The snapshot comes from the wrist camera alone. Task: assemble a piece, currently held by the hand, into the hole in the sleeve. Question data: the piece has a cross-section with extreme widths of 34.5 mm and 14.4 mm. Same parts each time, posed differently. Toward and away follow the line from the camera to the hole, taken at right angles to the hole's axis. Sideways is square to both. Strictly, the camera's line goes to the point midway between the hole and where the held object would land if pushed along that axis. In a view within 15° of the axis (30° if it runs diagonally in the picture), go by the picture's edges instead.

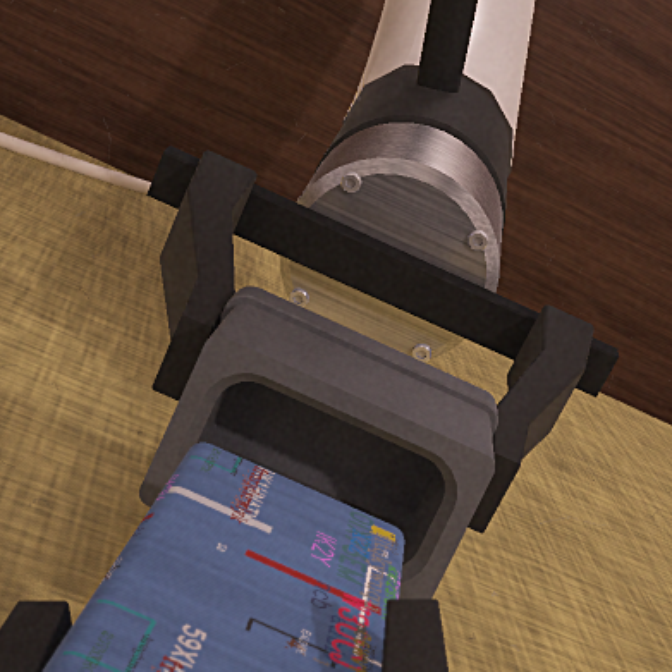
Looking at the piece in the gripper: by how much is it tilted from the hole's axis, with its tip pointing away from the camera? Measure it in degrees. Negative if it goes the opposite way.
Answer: 0

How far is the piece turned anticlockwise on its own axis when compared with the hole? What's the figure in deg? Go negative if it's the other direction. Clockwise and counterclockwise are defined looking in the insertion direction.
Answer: 0

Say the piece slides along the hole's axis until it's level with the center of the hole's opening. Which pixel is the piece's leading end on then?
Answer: (301, 474)

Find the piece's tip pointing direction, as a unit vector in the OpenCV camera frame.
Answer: [0.01, -0.14, 0.99]

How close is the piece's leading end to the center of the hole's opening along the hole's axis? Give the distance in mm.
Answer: 20.5 mm

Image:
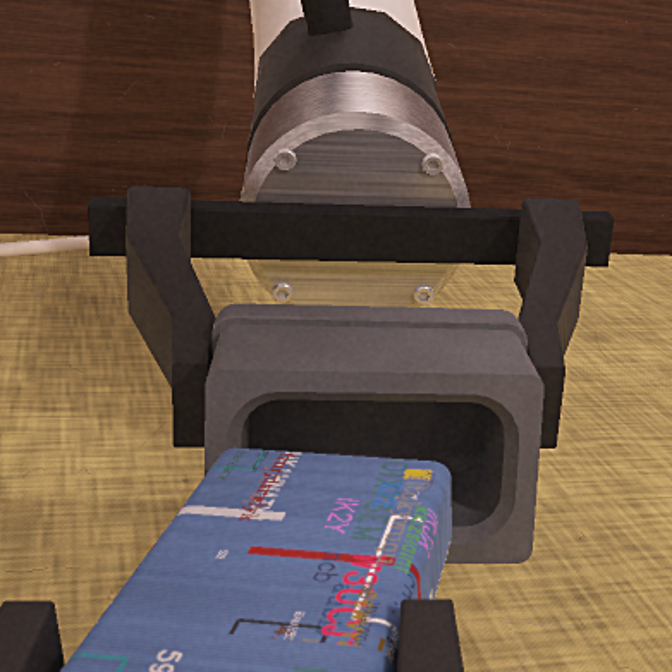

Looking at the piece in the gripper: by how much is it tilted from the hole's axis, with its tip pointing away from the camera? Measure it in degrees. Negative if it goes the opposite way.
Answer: -3

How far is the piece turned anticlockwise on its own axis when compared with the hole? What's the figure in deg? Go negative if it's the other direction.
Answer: 3

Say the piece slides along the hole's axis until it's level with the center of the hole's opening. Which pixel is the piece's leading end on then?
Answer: (334, 468)

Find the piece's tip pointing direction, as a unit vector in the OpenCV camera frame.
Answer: [0.15, -0.26, 0.95]

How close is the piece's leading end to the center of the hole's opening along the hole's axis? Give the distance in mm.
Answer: 10.4 mm

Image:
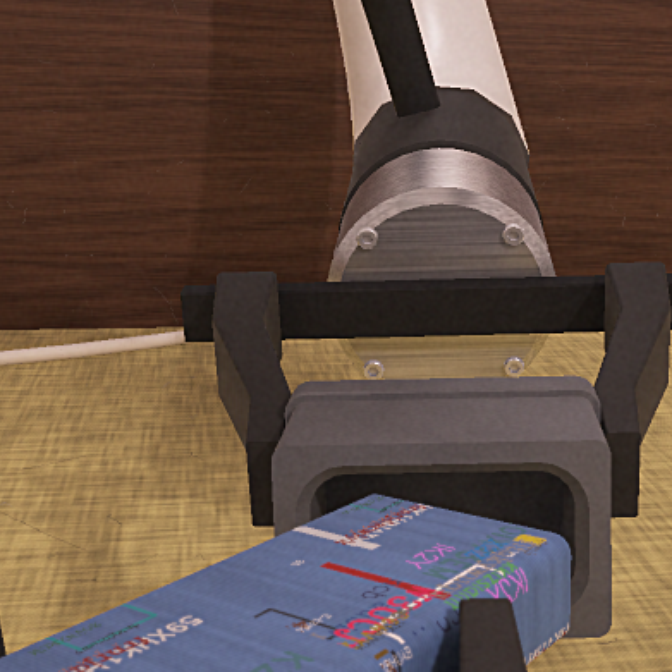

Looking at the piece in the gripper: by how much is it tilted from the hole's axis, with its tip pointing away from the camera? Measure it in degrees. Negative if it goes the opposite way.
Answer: 3

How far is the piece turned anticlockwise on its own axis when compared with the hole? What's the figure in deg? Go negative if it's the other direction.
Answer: -1

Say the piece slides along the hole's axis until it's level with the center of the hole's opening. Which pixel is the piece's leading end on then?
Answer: (461, 524)

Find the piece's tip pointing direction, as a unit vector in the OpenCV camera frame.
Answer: [0.54, -0.05, 0.84]

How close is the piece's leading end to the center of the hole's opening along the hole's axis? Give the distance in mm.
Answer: 13.5 mm

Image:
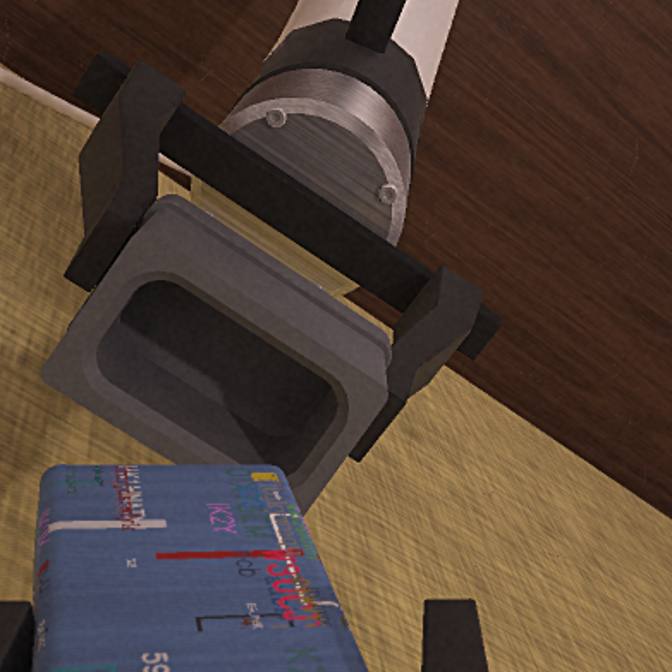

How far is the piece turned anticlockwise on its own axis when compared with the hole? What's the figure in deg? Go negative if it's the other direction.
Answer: 27

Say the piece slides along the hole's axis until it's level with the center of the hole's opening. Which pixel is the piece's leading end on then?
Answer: (193, 430)

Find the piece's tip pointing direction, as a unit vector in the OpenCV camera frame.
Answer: [-0.32, -0.22, 0.92]

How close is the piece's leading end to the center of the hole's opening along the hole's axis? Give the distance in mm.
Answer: 32.5 mm

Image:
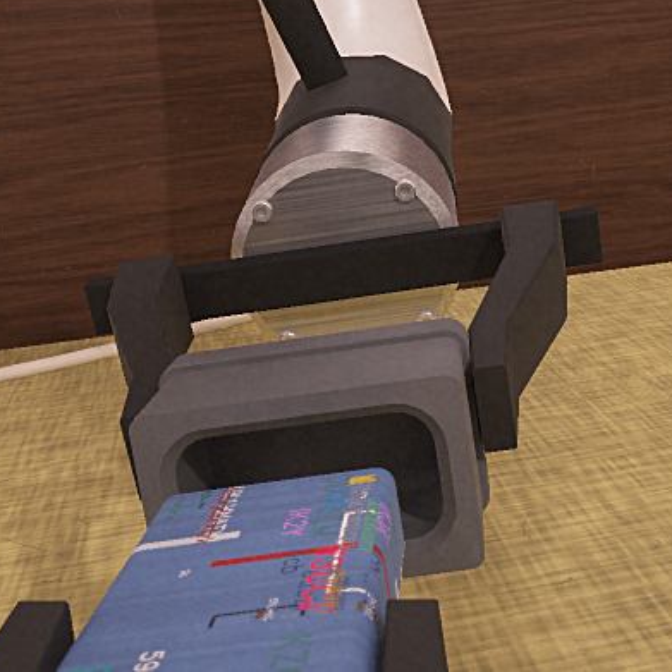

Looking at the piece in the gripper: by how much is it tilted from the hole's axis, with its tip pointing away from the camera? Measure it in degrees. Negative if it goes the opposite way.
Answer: 0

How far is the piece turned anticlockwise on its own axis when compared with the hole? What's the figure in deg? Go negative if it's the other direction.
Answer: 0

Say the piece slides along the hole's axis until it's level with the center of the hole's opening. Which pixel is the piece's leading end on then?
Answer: (293, 499)

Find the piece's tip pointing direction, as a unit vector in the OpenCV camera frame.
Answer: [0.01, -0.14, 0.99]

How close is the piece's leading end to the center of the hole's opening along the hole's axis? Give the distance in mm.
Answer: 10.3 mm

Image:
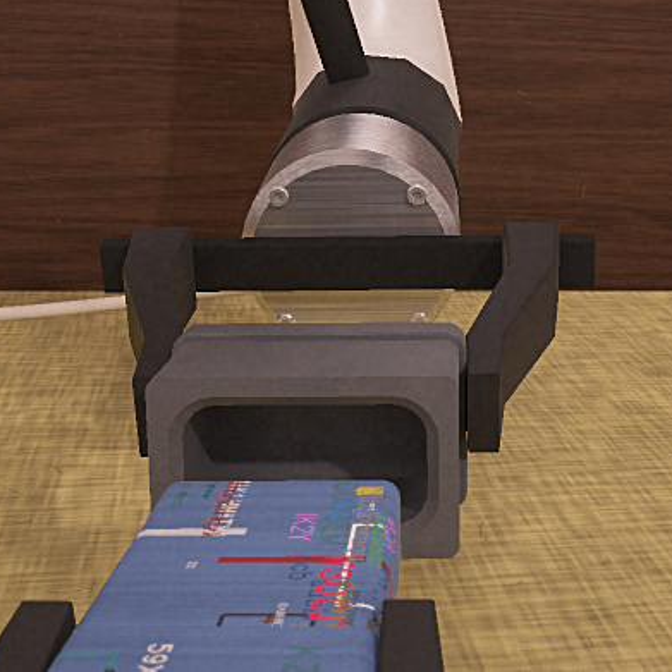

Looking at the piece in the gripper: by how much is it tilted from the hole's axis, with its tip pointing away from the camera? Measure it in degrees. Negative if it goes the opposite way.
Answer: 0

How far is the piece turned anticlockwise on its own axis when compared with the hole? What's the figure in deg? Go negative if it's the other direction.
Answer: 0

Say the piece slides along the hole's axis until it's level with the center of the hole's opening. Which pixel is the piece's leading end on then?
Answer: (303, 469)

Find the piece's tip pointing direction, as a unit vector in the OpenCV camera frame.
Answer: [0.01, -0.14, 0.99]

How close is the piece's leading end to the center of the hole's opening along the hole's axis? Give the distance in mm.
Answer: 23.0 mm

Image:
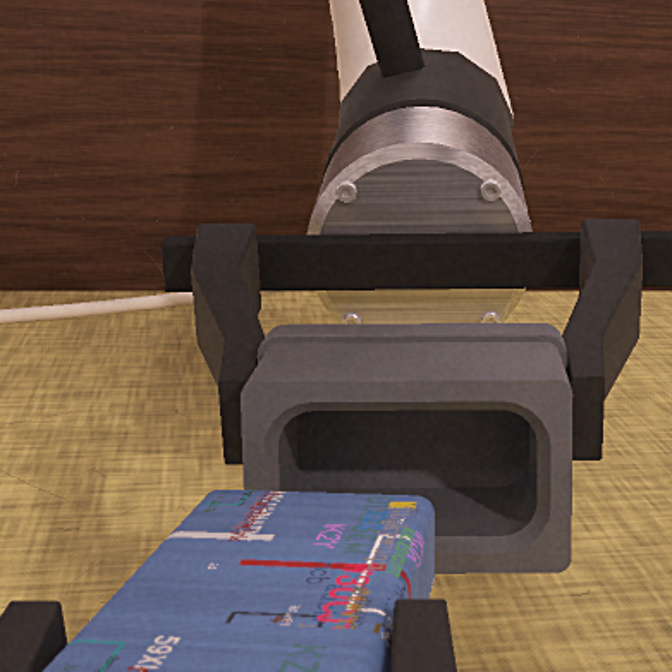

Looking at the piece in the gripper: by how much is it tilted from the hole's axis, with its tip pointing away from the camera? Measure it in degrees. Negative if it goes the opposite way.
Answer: 2

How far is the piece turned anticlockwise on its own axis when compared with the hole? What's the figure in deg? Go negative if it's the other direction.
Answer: 0

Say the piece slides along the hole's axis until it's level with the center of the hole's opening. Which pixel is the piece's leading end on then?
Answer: (328, 503)

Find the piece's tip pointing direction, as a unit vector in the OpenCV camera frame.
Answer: [0.11, -0.09, 0.99]

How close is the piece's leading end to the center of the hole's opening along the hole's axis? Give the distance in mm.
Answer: 13.1 mm

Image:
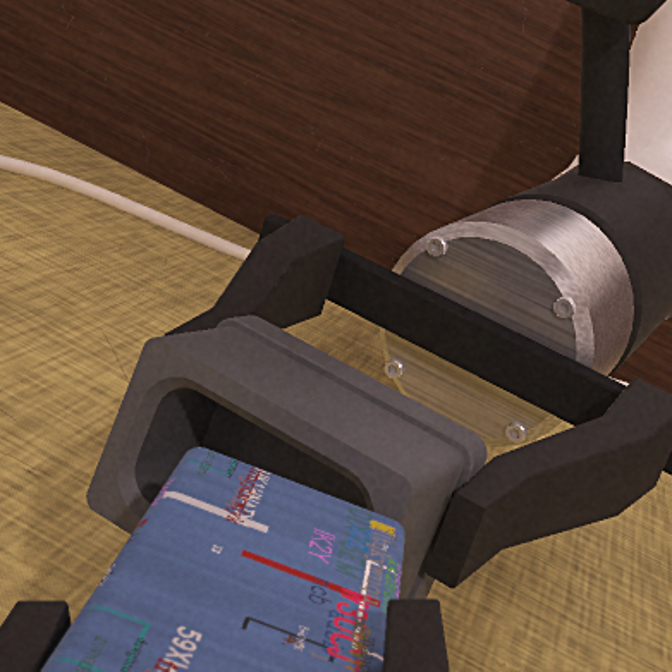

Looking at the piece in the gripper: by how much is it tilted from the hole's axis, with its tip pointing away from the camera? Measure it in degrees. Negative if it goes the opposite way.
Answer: 14

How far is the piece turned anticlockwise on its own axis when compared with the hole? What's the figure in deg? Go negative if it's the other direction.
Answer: 1

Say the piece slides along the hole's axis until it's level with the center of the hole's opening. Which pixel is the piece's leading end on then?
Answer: (312, 512)

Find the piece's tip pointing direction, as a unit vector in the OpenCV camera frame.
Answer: [0.01, -0.14, 0.99]

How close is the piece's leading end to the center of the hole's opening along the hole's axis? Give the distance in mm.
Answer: 9.3 mm
